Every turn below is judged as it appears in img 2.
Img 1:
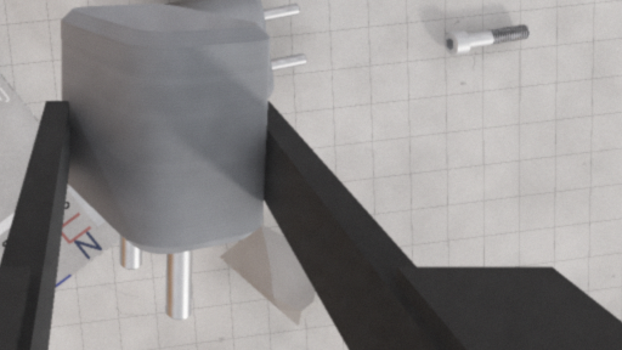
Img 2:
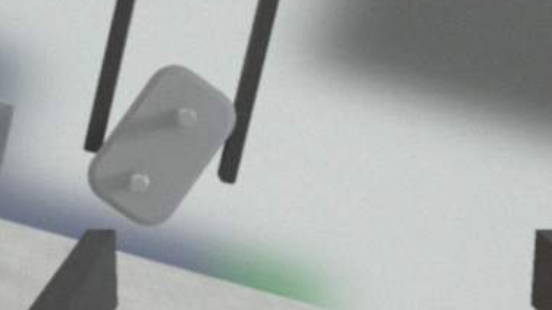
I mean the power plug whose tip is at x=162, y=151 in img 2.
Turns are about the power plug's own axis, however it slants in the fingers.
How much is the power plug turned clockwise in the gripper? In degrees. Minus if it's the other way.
22
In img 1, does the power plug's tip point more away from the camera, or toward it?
away
